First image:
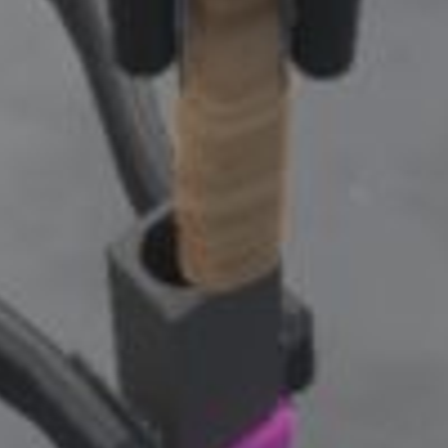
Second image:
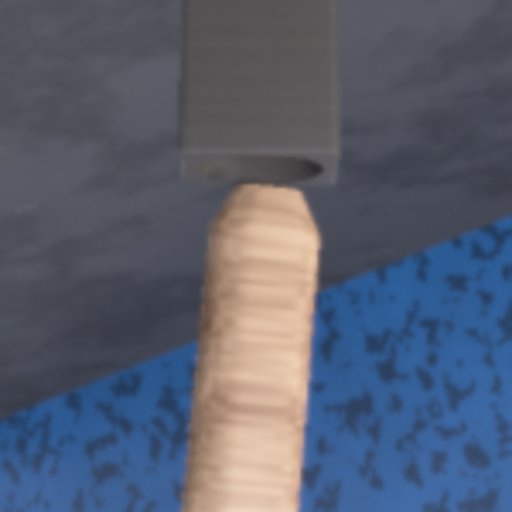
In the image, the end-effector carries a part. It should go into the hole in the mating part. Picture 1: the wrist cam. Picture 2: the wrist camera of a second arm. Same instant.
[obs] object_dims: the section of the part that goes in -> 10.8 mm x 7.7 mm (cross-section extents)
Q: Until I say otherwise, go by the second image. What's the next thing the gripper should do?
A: Swing the part's rear end 5° right and 7° closer to the camera, pivoting on its leading end. Roll it 14° counterclockwise, as seen from its rear end. Shift the part 0.9 mm left and 5.0 mm closer to the camera. Then slide it straight in.
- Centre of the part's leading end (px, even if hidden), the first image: (231, 265)
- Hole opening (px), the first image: (194, 242)
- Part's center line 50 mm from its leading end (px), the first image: (233, 21)
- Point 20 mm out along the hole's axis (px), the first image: (190, 128)
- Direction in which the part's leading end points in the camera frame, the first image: [-0.01, 0.53, 0.85]
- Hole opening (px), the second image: (259, 170)
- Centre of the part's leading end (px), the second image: (268, 189)
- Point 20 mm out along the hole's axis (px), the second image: (259, 386)
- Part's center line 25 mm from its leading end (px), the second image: (244, 458)
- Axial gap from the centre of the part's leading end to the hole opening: 0.6 mm
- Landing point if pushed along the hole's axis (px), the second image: (268, 183)
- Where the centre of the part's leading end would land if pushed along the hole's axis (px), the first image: (231, 268)
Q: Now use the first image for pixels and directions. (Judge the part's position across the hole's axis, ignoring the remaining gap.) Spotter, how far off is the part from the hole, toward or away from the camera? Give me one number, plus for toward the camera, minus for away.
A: +3.4 mm
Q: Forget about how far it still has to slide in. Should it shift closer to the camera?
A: No
